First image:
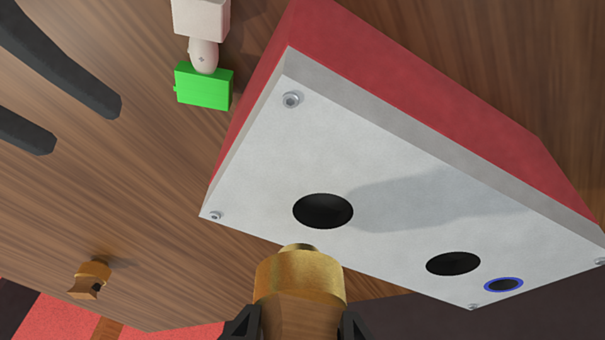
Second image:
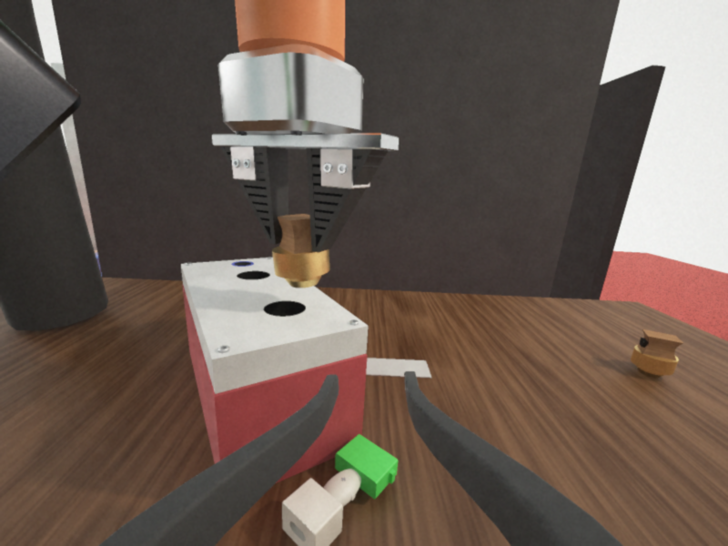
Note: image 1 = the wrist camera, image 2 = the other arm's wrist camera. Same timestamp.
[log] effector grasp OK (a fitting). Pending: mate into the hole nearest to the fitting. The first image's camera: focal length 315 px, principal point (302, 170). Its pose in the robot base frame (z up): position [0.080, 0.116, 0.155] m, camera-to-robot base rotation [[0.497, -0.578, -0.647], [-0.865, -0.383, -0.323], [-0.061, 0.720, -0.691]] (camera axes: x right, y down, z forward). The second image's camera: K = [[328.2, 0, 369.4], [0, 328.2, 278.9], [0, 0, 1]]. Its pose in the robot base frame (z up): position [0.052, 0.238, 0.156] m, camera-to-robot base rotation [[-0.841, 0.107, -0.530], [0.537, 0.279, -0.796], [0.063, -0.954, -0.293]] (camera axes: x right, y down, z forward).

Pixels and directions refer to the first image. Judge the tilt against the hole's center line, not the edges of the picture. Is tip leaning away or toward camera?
away
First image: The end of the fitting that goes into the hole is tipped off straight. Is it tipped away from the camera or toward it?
away
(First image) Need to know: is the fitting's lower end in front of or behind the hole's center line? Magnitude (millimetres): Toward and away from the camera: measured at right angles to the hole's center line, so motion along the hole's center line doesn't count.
behind, 7 mm
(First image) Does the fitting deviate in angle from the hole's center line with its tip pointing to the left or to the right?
left
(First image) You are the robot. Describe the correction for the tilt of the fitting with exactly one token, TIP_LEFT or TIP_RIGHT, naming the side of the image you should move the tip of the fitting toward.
TIP_RIGHT
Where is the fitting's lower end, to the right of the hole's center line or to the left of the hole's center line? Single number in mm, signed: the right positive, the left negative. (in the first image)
-8
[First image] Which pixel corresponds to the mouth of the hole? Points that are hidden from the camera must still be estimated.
(322, 212)
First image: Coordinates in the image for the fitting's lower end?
(299, 254)
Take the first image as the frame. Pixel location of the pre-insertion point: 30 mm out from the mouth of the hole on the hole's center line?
(321, 286)
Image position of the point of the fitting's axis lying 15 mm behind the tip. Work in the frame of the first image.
(299, 293)
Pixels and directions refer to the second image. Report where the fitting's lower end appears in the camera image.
(304, 283)
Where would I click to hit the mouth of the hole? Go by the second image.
(285, 308)
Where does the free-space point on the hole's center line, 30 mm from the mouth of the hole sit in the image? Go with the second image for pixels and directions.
(284, 258)
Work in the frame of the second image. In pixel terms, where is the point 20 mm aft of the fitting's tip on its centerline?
(300, 249)
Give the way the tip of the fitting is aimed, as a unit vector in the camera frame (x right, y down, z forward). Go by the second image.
[0.03, 0.95, 0.30]
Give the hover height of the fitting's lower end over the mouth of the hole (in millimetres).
15 mm
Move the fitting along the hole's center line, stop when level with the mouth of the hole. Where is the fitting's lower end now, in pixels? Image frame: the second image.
(303, 307)
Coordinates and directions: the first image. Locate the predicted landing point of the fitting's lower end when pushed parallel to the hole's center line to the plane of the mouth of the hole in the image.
(301, 221)
